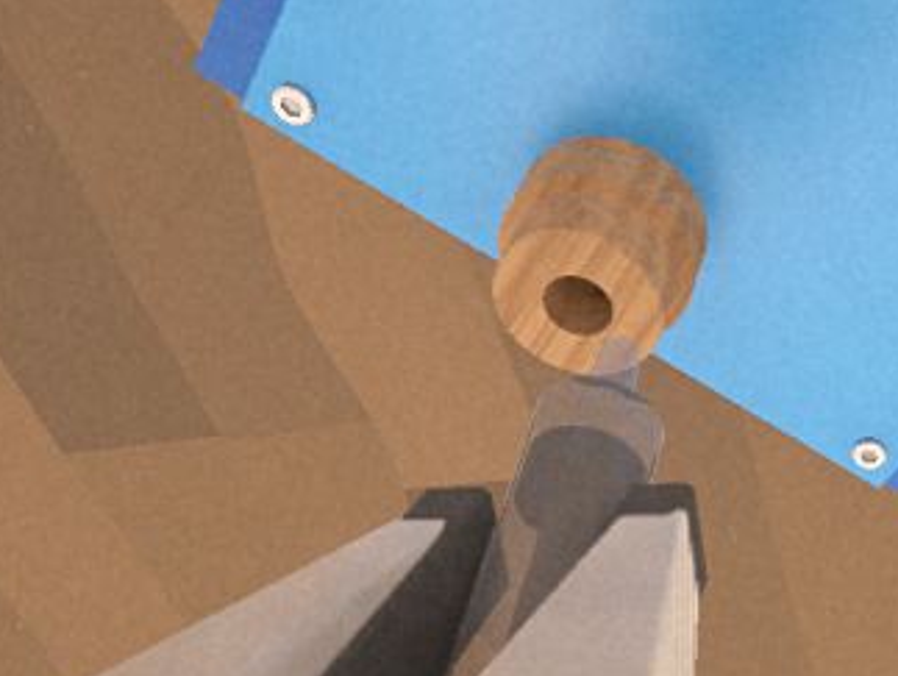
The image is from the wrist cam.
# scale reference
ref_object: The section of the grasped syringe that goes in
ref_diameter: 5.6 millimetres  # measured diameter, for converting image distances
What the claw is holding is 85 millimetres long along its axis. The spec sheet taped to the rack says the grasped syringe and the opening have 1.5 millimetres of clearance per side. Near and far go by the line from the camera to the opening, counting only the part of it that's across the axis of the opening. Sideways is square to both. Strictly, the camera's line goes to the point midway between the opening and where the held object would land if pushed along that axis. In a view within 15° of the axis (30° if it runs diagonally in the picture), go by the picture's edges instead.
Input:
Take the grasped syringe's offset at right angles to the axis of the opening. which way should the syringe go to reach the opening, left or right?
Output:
left

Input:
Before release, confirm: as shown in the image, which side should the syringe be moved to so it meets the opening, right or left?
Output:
Left

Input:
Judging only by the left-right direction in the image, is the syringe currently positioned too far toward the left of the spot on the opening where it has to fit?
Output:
No

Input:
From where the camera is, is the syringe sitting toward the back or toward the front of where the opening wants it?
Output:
front

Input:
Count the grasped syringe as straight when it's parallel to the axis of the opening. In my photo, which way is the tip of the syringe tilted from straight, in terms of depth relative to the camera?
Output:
Toward the camera

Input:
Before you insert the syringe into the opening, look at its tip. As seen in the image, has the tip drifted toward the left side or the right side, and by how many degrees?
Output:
The left side, 3 degrees

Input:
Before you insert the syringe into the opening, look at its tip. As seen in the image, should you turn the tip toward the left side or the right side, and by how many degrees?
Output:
The right side, 3 degrees

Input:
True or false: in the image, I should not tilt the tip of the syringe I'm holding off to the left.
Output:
True
